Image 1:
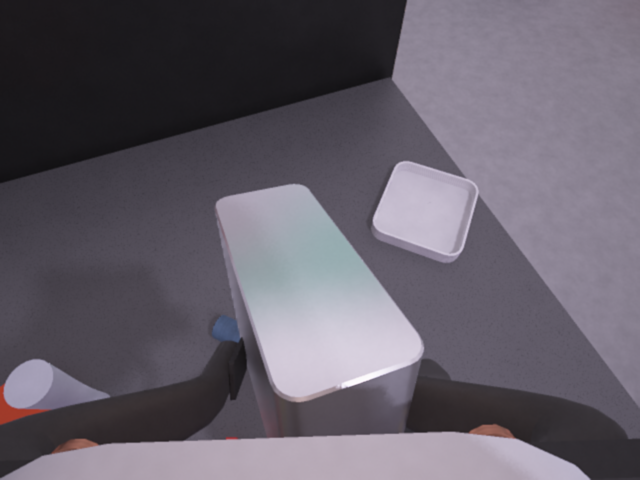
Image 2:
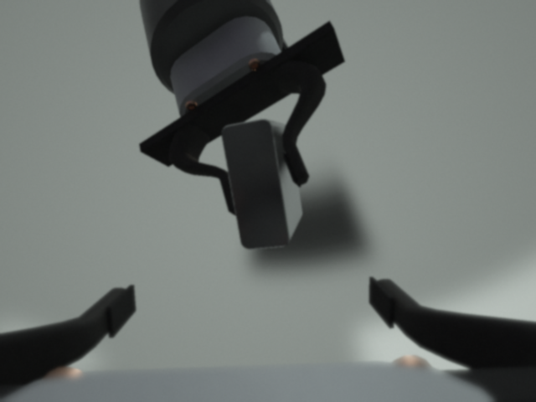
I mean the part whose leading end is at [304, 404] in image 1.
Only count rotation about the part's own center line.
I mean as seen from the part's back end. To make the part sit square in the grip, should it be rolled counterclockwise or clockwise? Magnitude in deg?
Clockwise, 19 degrees
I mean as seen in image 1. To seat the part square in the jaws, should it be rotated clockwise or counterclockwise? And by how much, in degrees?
Clockwise, 19 degrees
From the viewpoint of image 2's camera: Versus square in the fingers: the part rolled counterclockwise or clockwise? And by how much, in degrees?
Clockwise, 19 degrees
